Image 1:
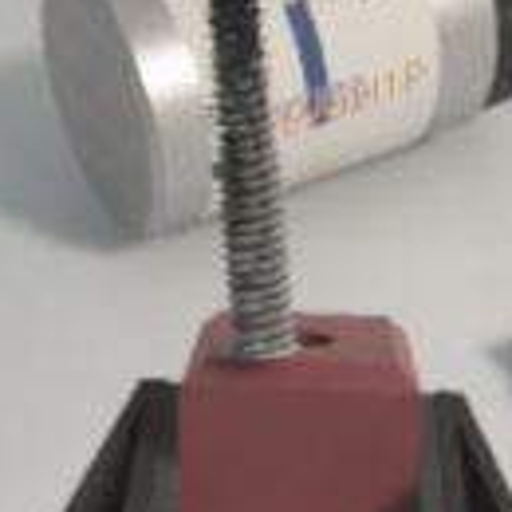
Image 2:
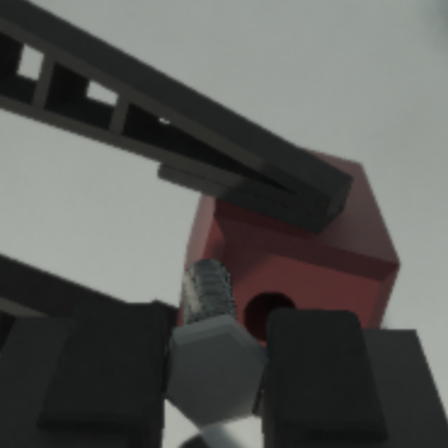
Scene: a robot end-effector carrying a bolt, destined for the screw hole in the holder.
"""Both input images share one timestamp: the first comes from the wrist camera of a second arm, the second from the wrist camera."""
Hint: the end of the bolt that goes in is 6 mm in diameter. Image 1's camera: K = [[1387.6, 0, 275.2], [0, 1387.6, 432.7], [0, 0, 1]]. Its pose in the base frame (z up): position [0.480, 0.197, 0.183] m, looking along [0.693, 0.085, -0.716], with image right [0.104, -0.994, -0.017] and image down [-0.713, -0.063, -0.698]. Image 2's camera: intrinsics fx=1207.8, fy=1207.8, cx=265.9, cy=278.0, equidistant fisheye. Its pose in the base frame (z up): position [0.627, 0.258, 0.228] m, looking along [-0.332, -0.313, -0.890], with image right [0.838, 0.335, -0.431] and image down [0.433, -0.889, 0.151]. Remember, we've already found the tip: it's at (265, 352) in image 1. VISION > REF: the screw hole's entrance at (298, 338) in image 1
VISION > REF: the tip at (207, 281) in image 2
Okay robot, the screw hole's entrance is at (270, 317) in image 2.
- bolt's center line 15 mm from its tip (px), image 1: (249, 183)
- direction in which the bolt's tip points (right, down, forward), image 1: [0.09, 0.96, 0.28]
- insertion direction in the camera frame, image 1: [-0.03, 0.95, 0.30]
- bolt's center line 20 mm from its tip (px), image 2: (210, 324)
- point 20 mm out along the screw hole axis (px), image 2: (275, 384)
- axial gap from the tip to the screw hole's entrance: 1 mm
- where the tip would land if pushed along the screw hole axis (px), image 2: (207, 279)
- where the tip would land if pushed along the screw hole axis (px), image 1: (264, 360)
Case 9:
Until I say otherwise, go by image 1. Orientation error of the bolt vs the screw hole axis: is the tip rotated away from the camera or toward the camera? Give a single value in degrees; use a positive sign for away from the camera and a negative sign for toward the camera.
-1
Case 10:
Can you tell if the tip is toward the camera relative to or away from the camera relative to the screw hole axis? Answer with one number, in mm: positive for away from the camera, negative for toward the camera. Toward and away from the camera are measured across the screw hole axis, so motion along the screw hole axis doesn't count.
-9
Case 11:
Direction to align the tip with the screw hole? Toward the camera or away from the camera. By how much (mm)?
away, 9 mm
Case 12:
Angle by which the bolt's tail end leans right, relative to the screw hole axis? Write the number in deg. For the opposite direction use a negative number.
-7
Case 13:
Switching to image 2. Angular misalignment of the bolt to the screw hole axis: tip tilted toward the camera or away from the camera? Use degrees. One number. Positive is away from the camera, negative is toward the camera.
7
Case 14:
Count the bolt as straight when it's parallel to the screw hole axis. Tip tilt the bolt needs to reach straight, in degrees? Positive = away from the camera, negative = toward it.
-7°
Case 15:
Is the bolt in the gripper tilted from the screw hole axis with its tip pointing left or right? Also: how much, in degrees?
left, 3 deg
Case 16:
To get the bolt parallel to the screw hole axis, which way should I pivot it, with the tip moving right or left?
right
